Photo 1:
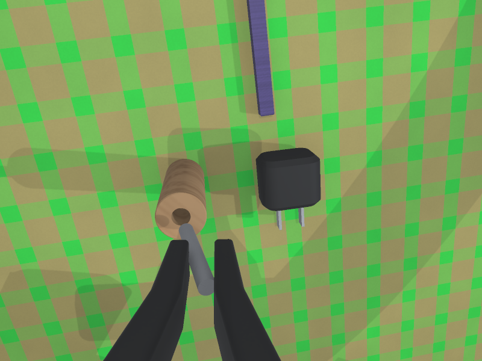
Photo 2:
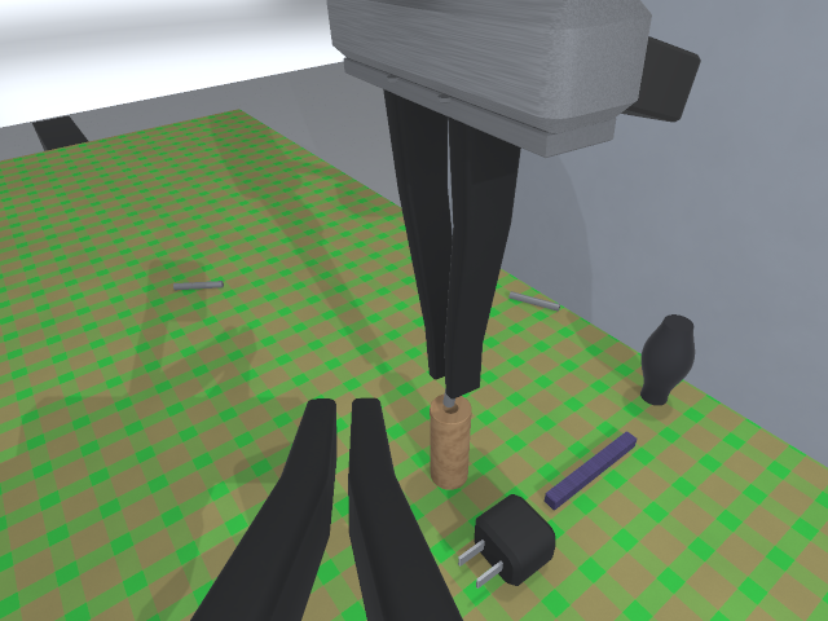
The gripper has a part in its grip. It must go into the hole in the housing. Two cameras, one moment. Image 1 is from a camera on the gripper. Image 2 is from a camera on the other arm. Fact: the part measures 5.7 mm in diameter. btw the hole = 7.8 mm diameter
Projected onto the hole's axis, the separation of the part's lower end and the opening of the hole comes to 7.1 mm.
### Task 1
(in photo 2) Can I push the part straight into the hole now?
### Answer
Not yet. Tilt the part's back end 6° to the left and 9° further from the camera, pivoting on its tip. Move the part 1 mm to the right and 3 mm further from the camera. Then push it straight in.
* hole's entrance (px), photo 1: (181, 216)
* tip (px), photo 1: (185, 229)
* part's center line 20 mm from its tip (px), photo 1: (195, 254)
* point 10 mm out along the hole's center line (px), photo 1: (179, 227)
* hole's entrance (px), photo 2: (450, 407)
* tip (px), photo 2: (448, 402)
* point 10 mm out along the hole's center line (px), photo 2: (451, 393)
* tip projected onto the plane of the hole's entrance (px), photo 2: (448, 412)
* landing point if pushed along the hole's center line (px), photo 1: (186, 222)

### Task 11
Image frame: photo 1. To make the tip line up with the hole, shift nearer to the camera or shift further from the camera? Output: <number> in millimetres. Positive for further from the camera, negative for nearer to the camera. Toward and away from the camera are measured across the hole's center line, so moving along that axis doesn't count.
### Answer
-2

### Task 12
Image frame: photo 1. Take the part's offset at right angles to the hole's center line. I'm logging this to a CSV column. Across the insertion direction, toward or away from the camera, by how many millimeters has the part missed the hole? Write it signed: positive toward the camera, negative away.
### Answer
-2
